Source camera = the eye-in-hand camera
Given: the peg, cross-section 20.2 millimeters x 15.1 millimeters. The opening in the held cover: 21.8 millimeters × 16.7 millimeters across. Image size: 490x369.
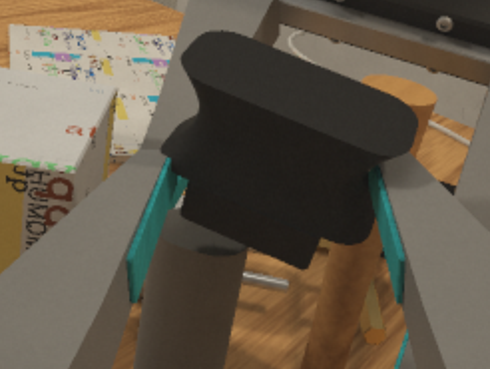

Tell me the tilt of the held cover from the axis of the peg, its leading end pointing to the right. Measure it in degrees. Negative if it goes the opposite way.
-5
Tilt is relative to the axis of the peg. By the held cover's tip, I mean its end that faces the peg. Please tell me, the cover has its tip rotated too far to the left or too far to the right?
Too far to the left.
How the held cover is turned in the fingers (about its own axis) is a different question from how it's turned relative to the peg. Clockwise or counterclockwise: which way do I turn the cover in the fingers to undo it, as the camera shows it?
counterclockwise
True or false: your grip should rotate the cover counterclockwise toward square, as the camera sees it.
True
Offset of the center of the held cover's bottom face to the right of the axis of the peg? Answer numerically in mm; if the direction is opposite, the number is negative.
10.4
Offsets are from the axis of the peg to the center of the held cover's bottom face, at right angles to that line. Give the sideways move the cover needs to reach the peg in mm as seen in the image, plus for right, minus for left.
-10.4 mm
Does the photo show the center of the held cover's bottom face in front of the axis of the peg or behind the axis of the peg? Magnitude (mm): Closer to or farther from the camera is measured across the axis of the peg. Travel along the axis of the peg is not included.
In front, 2.2 mm
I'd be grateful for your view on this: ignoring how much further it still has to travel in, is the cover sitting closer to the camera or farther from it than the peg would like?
closer
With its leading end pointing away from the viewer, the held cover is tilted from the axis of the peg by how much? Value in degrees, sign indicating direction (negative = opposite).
12
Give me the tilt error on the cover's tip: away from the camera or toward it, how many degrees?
Away from the camera, 12°
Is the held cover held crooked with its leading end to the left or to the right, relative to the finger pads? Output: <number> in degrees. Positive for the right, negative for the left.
-16
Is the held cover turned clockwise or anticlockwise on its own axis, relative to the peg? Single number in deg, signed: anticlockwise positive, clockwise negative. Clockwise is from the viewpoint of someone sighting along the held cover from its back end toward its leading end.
-1
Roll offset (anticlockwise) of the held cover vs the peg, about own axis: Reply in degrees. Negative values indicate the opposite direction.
-1
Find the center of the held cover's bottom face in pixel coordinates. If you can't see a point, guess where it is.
[258, 210]
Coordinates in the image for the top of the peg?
[202, 230]
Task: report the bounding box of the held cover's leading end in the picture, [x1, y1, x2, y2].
[176, 155, 333, 273]
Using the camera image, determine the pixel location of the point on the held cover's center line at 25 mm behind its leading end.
[293, 110]
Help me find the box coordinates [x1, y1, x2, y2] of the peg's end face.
[154, 207, 250, 256]
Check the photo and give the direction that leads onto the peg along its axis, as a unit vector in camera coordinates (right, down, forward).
[-0.18, 0.91, 0.38]
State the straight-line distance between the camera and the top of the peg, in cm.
14.9 cm
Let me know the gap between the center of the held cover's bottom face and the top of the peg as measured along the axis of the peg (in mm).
8.5 mm
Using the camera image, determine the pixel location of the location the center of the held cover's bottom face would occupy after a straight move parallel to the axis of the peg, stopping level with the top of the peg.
[251, 246]
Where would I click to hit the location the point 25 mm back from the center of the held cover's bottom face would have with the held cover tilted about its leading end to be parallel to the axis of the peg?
[283, 94]
